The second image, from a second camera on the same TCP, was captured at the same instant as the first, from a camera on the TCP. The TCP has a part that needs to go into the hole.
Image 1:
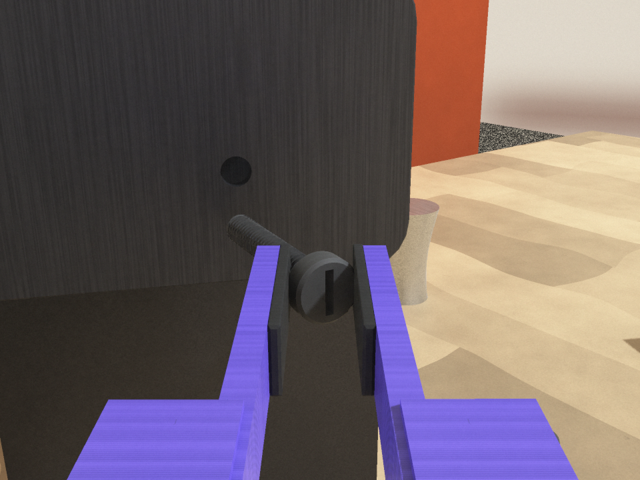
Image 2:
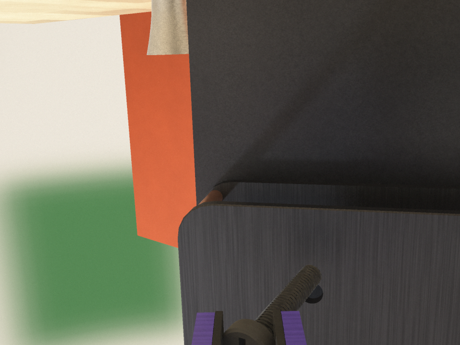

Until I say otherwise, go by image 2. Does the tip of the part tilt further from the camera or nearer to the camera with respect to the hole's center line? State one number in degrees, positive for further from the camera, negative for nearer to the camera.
-3
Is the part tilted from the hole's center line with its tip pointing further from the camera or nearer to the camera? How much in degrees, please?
3° nearer
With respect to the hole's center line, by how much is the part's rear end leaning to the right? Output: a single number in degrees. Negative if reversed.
-15
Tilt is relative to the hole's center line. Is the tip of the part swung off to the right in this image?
Yes.
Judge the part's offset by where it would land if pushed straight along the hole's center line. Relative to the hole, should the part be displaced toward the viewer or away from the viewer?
Away from the viewer
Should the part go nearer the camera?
No
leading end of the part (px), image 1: (239, 227)
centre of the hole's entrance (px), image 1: (236, 171)
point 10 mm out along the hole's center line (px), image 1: (240, 183)
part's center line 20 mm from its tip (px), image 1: (279, 256)
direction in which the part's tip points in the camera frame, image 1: [-0.46, -0.28, 0.84]
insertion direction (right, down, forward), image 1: [-0.21, -0.32, 0.92]
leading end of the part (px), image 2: (311, 274)
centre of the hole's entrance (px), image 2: (311, 293)
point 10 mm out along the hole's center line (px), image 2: (308, 310)
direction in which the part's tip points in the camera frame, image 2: [0.48, -0.24, 0.84]
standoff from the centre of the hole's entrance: 8.7 mm
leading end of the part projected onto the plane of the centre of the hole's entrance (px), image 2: (313, 261)
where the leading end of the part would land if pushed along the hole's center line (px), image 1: (235, 215)
